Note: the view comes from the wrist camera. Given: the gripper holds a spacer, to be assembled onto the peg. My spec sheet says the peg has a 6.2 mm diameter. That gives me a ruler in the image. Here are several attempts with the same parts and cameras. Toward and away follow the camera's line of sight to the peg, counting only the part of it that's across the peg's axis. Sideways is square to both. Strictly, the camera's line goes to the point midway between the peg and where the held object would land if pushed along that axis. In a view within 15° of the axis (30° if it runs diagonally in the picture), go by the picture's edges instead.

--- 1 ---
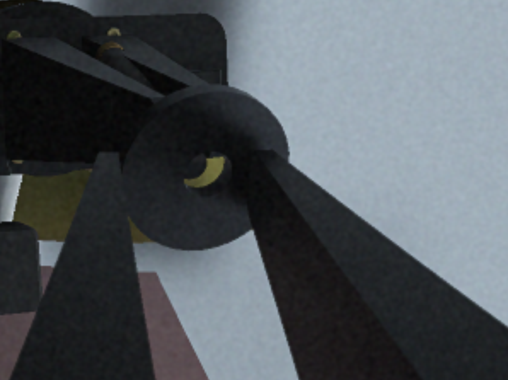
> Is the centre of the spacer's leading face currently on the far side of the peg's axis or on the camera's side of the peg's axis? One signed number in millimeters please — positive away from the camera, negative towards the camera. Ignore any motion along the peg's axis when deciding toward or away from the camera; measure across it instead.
-0.2

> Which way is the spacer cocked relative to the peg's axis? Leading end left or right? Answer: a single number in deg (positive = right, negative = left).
0

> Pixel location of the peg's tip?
(192, 165)

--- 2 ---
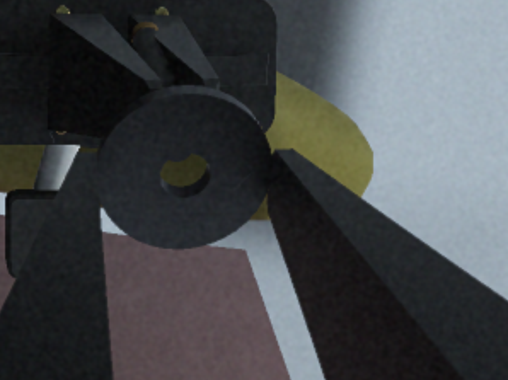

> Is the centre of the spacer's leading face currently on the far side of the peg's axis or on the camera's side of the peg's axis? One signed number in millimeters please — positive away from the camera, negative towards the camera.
0.0

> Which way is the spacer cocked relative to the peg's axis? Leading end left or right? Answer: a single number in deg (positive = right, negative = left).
0

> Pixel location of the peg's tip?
(177, 148)

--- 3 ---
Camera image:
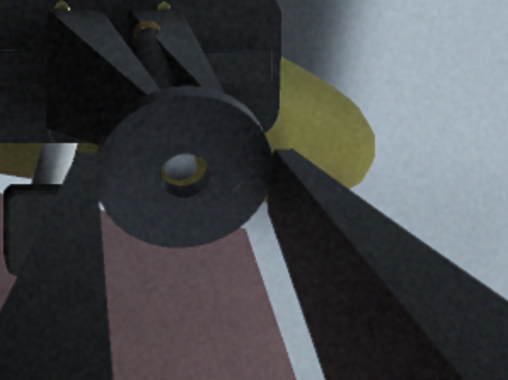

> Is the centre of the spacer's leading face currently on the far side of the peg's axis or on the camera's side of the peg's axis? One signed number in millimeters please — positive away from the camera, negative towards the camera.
-0.6

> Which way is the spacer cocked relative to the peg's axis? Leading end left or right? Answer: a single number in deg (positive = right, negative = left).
+1

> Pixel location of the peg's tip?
(180, 166)

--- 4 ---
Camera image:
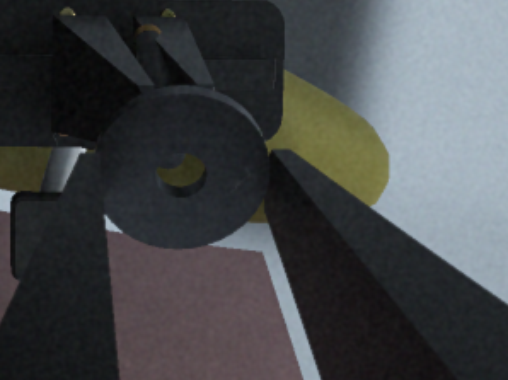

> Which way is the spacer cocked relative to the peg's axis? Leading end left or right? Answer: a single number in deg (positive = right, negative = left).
+3

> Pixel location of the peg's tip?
(169, 155)
